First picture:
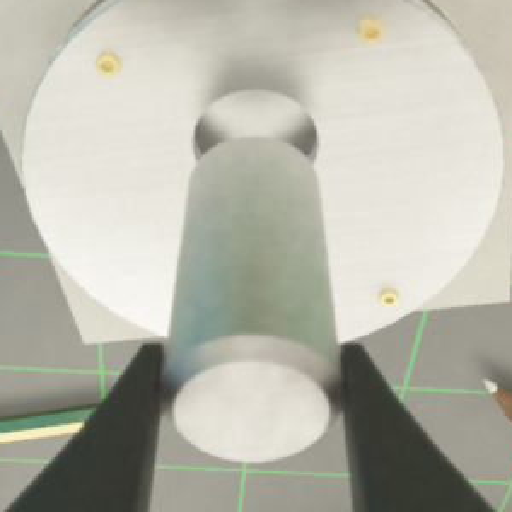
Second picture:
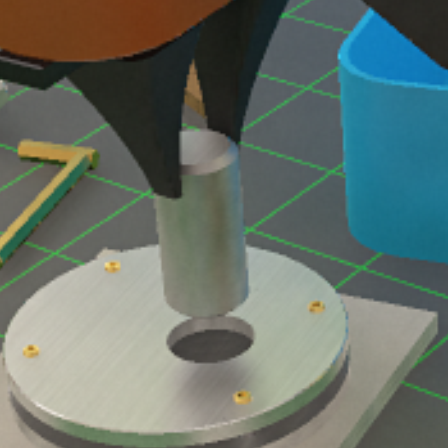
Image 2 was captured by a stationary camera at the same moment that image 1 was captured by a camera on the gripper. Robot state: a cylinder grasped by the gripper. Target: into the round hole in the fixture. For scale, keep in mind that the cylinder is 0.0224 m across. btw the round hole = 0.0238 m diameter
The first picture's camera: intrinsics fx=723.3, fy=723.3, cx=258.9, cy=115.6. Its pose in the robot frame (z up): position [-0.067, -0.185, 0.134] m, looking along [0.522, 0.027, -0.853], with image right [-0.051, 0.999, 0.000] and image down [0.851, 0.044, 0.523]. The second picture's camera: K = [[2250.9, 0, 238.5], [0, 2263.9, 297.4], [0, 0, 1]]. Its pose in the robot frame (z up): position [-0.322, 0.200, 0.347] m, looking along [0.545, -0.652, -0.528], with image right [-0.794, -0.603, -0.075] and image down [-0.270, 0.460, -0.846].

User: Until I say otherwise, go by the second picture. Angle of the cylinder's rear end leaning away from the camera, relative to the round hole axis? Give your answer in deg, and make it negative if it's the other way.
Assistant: 0
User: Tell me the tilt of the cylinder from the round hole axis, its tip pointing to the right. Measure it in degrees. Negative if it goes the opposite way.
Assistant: 0
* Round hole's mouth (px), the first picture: (255, 145)
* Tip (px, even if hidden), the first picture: (254, 184)
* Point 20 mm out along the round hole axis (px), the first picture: (254, 213)
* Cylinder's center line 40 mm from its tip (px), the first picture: (252, 375)
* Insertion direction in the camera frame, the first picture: [0.00, -0.52, 0.85]
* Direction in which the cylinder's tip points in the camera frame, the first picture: [0.00, -0.52, 0.86]
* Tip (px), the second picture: (207, 299)
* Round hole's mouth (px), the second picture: (210, 338)
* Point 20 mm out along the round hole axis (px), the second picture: (204, 274)
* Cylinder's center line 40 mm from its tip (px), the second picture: (195, 166)
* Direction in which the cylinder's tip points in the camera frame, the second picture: [0.07, 0.84, 0.53]
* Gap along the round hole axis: 12.1 mm
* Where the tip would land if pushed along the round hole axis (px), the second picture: (211, 338)
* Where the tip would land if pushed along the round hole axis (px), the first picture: (254, 145)
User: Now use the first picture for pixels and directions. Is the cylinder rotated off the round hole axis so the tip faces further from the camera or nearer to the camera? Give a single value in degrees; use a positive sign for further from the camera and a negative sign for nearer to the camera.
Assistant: 0
